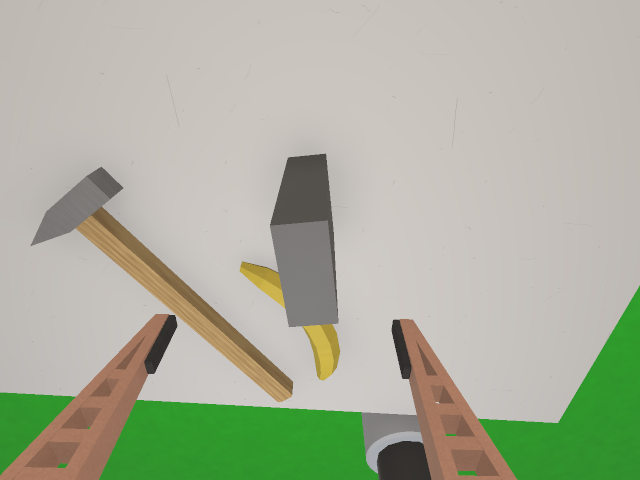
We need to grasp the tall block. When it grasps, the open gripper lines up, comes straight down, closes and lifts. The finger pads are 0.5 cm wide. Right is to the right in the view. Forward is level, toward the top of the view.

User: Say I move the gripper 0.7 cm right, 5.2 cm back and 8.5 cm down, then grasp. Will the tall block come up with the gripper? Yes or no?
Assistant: Yes
